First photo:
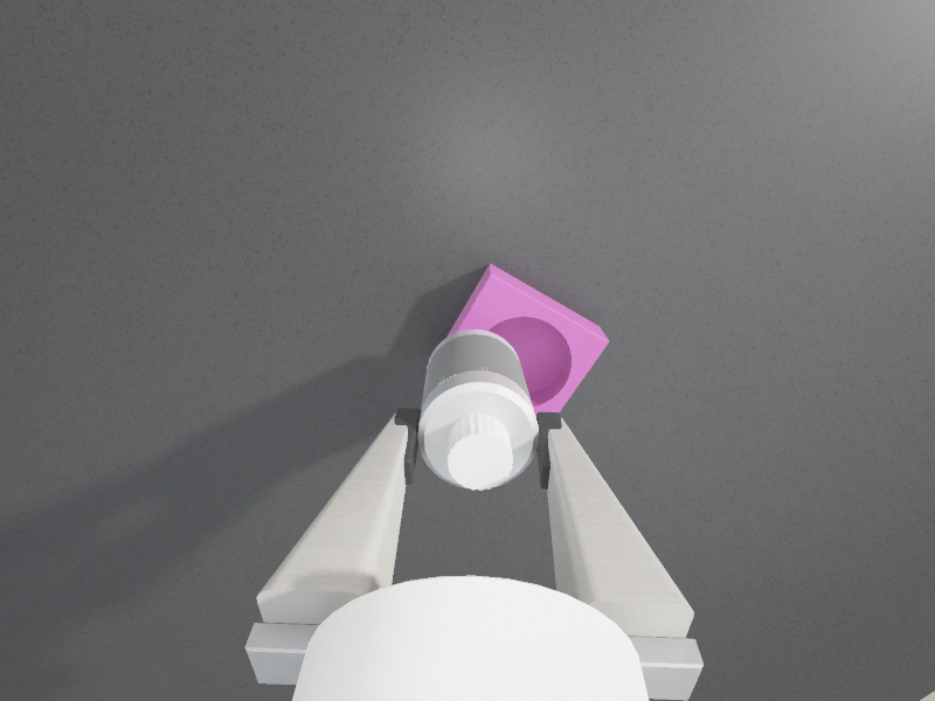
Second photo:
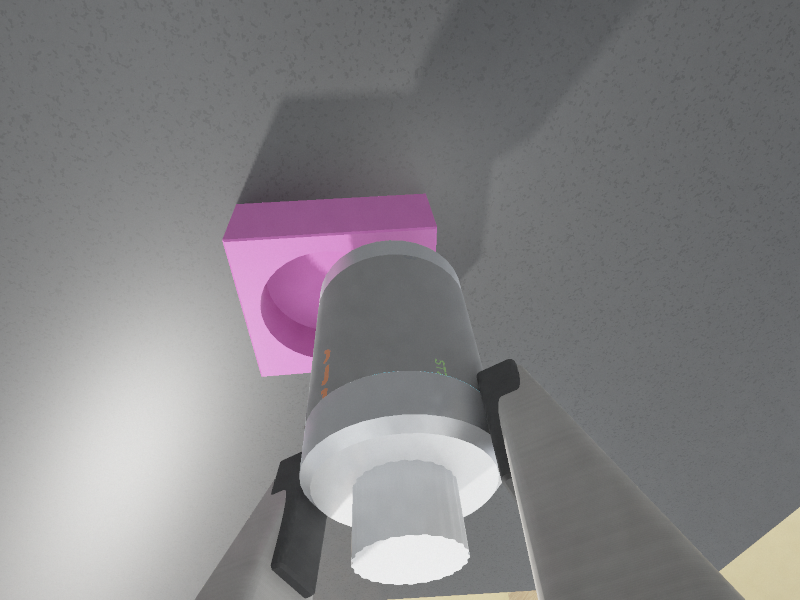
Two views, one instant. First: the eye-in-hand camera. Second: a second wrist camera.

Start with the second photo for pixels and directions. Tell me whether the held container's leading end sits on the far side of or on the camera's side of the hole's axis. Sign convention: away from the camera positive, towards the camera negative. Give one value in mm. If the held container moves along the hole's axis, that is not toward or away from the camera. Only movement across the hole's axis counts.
-11
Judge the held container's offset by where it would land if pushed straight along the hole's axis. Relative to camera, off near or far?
Near
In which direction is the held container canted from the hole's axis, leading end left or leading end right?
Right
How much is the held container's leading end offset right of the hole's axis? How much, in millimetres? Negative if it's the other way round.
17
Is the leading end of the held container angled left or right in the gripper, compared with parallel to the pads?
Right
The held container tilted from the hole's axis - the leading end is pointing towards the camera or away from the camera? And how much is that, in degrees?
Towards, 1 degree
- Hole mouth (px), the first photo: (522, 363)
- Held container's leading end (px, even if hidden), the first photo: (473, 372)
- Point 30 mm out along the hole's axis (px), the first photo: (527, 394)
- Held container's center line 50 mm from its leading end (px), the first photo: (478, 433)
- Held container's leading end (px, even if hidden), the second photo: (390, 295)
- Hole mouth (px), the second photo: (331, 310)
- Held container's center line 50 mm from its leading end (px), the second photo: (403, 464)
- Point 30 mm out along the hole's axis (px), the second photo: (329, 387)
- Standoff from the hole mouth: 8 mm
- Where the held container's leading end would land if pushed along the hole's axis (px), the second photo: (388, 277)
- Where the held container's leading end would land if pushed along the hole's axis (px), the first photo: (474, 364)
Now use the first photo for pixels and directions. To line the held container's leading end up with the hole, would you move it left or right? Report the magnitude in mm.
Right, 20 mm
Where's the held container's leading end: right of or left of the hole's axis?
Left
